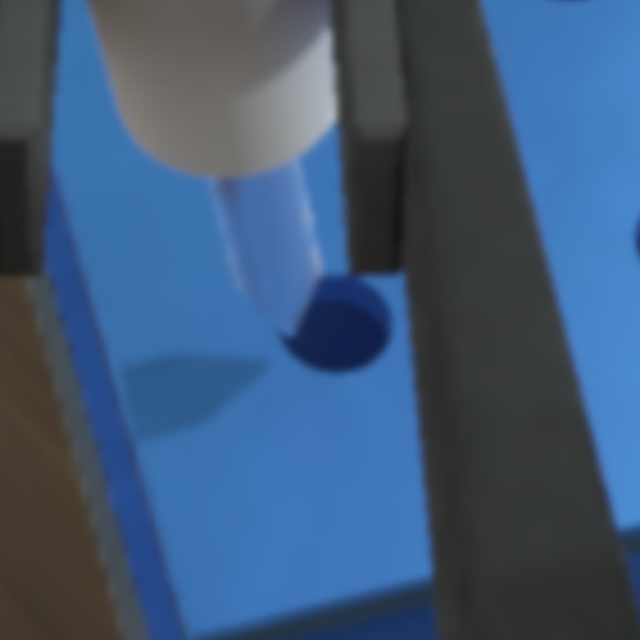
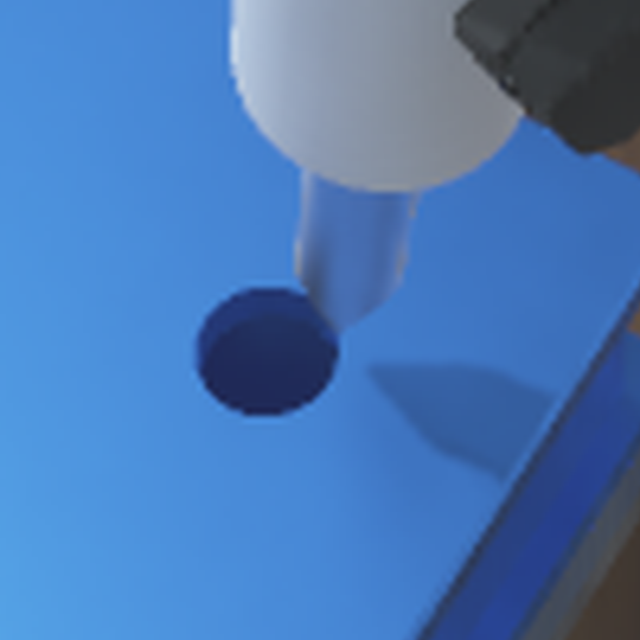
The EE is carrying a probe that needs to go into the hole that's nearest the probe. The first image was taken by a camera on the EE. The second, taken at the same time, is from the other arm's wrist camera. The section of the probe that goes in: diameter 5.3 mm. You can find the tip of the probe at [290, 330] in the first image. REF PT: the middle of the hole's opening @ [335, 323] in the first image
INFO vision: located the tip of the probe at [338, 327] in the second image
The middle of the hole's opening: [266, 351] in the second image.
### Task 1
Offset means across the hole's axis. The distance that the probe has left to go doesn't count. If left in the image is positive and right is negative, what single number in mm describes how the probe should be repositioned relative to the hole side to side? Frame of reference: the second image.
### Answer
+4 mm
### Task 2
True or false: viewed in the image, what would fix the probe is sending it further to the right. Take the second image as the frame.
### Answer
False
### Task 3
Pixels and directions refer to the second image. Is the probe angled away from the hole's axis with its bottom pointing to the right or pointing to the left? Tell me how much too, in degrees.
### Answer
Left, 7°
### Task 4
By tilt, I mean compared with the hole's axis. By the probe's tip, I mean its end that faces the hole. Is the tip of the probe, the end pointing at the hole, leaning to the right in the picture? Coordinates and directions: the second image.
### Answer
No
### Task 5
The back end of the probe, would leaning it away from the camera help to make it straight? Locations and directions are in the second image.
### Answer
Yes
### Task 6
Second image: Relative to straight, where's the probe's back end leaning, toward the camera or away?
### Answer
It's leaning toward the camera.
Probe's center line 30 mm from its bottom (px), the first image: [231, 74]
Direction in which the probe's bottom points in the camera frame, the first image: [0.14, 0.57, 0.81]
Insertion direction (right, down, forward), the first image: [0.00, 0.62, 0.78]
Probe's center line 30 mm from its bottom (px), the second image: [384, 50]
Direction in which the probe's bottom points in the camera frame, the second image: [-0.14, 0.28, 0.95]
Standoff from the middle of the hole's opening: 3 mm
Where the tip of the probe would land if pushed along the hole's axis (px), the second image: [342, 356]
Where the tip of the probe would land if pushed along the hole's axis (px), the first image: [289, 357]
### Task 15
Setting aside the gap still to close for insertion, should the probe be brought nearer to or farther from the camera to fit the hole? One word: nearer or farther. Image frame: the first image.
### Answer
farther
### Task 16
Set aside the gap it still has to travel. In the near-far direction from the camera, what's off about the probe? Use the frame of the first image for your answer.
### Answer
It's too near the camera.
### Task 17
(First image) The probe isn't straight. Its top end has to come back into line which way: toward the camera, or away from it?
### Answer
away
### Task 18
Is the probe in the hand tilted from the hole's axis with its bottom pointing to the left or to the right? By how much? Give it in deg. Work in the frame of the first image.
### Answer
Right, 8°
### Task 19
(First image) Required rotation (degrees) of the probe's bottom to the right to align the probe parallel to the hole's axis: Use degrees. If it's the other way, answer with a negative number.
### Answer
-8
